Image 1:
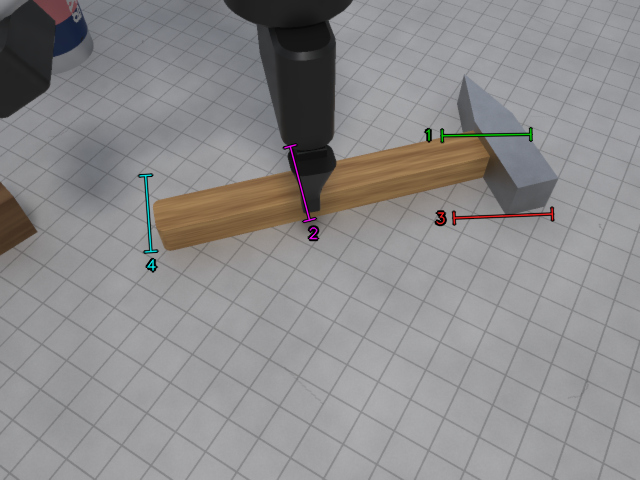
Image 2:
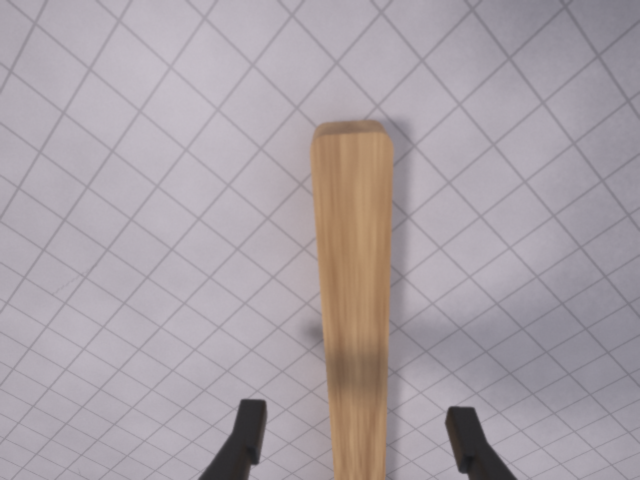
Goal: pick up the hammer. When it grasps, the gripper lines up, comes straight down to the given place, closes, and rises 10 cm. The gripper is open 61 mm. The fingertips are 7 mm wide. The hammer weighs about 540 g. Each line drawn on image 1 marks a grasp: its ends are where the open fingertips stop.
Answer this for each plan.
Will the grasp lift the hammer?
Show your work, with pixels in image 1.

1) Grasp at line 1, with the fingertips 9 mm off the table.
Open fingertips: (442, 135) and (530, 134)
Way in: clear.
The fingers overlap it by 18 mm from their tips.
Width at the pads: 27 mm
Once gripped, the pads press on it about 10° from head-on.
Weight: about 540 g
Center of mass: (480, 154), 24 mm horizontally from the middle of where it's gripped
The pads can hold that.
Answer: Yes.
